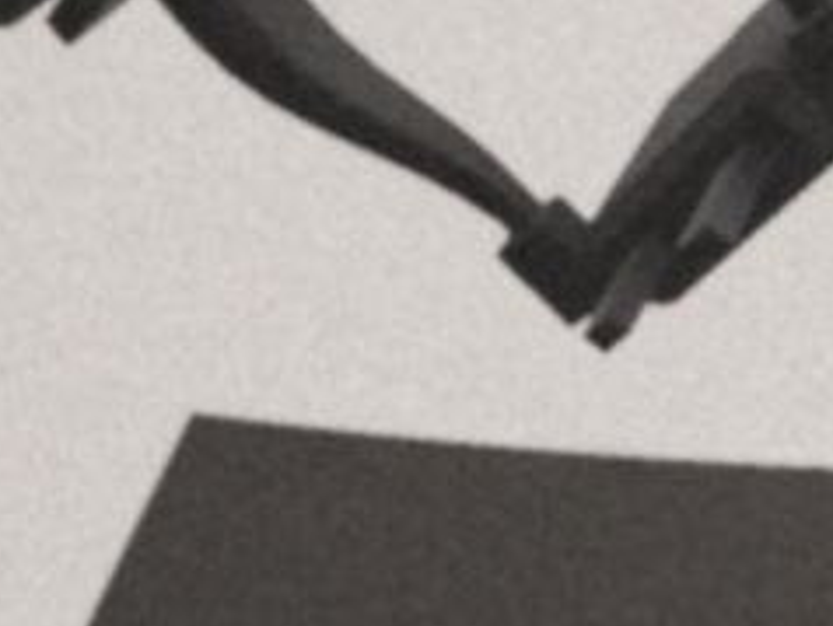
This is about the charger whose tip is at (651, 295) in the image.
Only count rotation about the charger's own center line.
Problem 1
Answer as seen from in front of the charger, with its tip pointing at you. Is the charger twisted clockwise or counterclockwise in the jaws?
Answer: counterclockwise

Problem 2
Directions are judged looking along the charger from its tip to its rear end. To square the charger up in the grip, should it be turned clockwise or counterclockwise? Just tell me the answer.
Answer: clockwise
